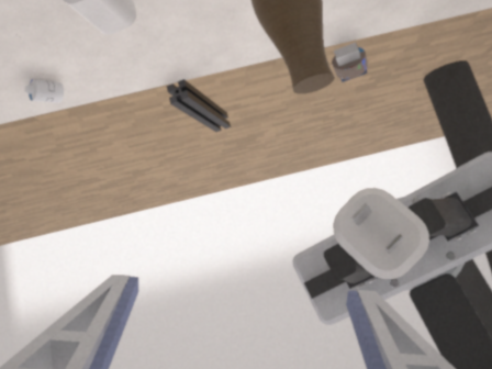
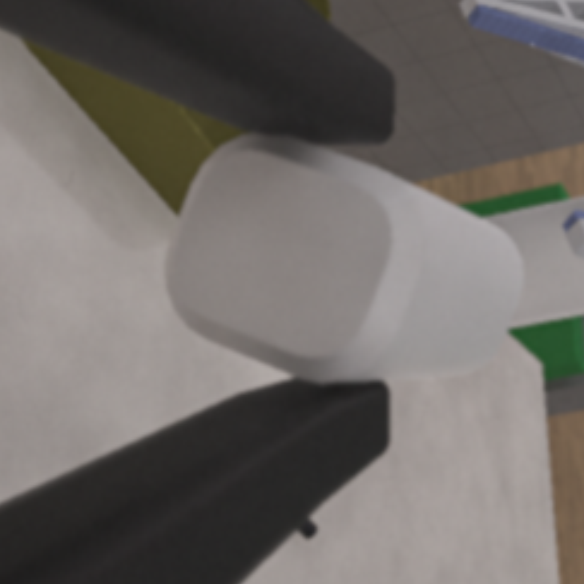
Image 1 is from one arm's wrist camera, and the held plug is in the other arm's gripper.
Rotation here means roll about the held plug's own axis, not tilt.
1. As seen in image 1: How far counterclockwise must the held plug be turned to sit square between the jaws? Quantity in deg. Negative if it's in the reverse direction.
-19
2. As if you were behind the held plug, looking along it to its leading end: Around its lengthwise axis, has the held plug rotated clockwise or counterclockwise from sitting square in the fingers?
clockwise
